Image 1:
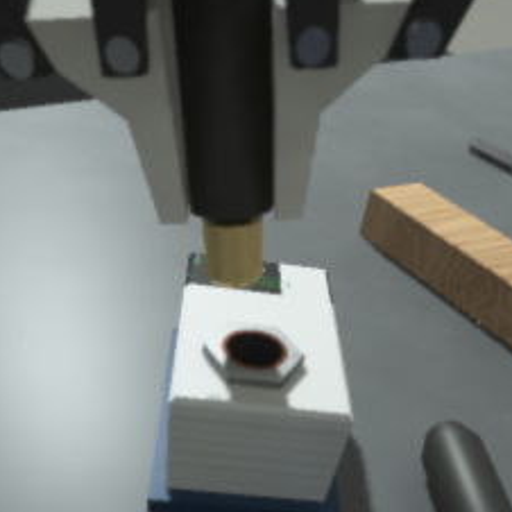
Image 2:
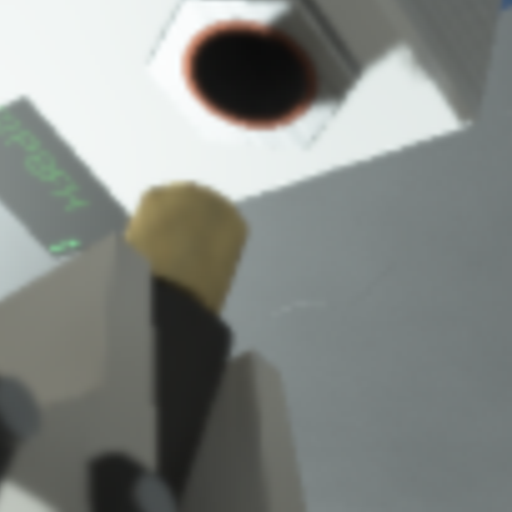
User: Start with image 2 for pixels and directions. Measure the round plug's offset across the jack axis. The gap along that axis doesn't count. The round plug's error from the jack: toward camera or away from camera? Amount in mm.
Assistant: Away from camera, 9 mm.
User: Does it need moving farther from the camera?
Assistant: No.
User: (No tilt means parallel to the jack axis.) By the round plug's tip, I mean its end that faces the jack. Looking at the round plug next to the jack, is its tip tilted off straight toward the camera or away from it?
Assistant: Its tip is tilted off toward the camera.
